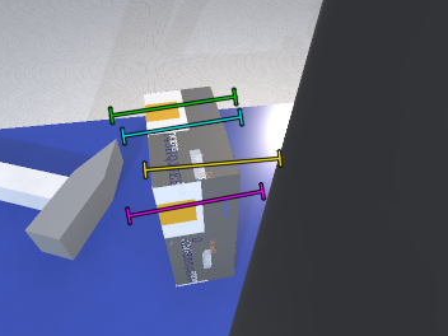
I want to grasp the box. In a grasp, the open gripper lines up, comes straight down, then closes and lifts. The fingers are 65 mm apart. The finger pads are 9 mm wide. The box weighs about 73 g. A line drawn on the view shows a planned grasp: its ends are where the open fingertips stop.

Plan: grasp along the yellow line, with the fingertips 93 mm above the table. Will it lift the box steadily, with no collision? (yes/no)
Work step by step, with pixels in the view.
Open fingertips: [145, 170] and [279, 158]
Way in: clear.
The fingers overlap it by 5 mm from their tips.
Width at the pads: 40 mm
Once gripped, the pads press on it about 5° from head-on.
Weight: about 73 g
Center of mass: [192, 191], 24 mm horizontally from the middle of where it's gripped
The pads can hold that.
Answer: yes
